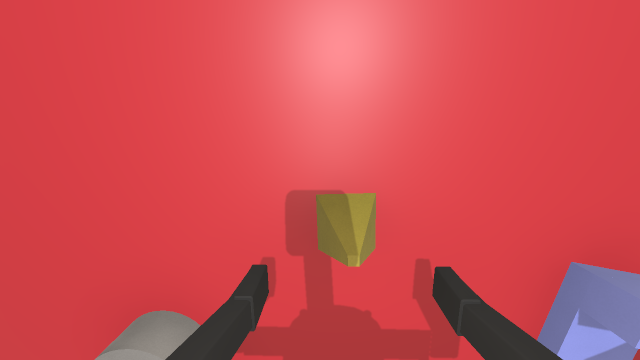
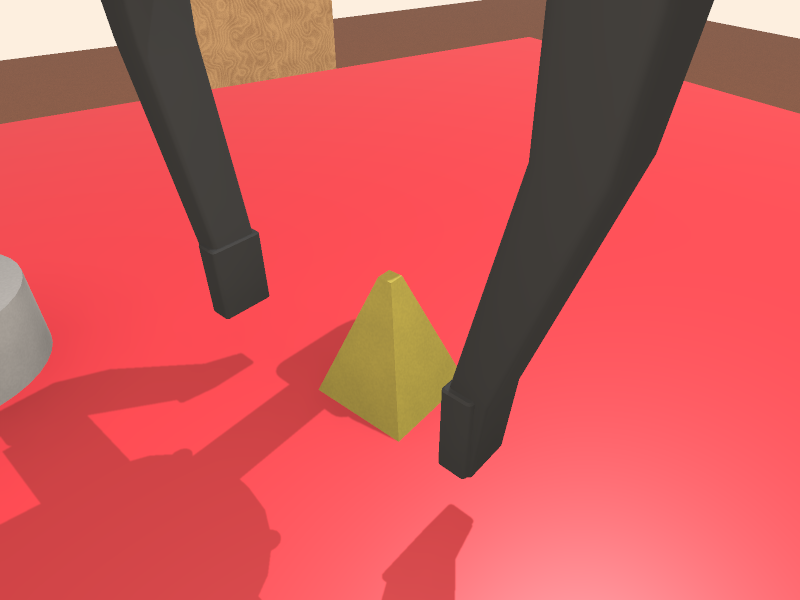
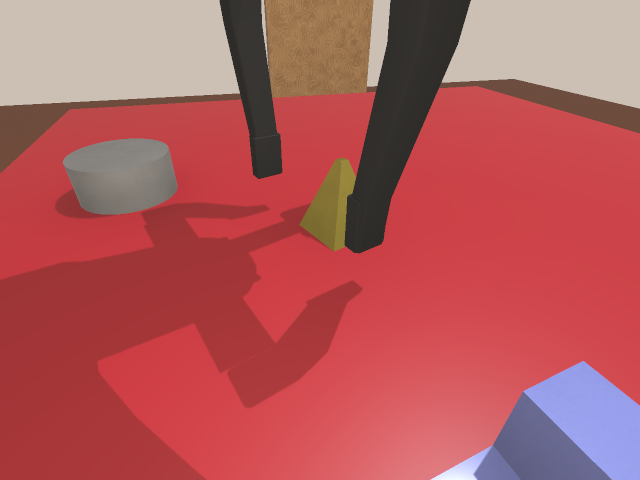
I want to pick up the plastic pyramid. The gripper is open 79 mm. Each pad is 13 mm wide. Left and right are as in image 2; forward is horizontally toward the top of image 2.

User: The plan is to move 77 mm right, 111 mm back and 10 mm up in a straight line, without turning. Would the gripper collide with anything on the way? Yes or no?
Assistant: Yes
